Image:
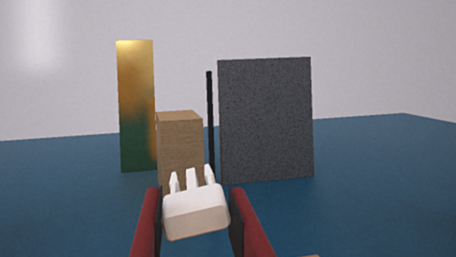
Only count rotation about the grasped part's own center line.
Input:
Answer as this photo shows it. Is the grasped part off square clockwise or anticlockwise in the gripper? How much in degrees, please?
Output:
14° anticlockwise
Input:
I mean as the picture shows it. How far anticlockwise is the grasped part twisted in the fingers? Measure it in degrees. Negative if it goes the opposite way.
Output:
14
